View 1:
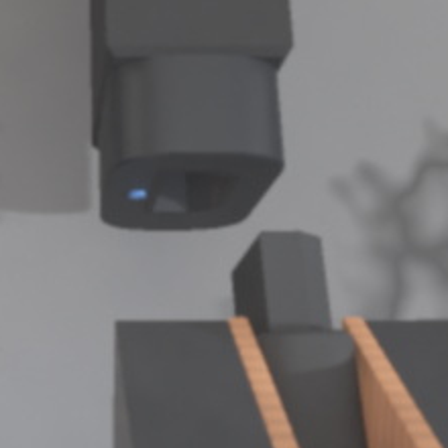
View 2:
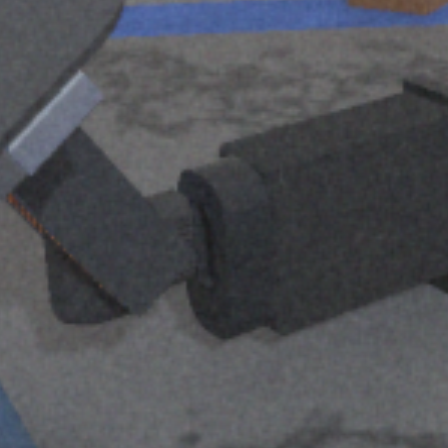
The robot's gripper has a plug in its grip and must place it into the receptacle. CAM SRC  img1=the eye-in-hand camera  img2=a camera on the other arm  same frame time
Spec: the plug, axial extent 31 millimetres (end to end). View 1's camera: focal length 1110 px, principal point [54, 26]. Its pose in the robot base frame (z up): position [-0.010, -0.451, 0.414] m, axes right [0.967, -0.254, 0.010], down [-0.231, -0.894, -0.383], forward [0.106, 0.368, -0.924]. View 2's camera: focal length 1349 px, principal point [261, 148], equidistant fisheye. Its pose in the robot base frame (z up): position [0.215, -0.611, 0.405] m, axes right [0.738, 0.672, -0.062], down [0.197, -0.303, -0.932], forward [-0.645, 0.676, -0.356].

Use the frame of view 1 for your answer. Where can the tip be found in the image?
[275, 251]

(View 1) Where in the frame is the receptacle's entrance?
[190, 193]

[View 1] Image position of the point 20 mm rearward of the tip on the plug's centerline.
[296, 436]

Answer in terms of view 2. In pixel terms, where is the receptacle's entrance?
[204, 246]

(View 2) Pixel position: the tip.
[185, 236]

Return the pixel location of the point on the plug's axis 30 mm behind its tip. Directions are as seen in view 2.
[60, 273]

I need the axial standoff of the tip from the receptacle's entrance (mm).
8.8 mm

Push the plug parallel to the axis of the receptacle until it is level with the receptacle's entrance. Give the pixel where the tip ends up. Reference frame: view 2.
[220, 225]

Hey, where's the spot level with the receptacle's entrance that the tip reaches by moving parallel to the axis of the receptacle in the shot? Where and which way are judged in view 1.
[269, 176]

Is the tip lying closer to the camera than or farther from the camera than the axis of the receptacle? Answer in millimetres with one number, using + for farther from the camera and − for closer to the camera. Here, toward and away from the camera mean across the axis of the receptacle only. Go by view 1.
-6.4

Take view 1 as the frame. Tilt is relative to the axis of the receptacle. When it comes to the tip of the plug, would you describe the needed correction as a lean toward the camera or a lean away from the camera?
Toward

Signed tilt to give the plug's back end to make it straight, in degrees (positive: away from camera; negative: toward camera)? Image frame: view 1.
+1.7°

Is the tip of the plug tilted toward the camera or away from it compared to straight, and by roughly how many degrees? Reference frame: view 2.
Away from the camera, 2.1°
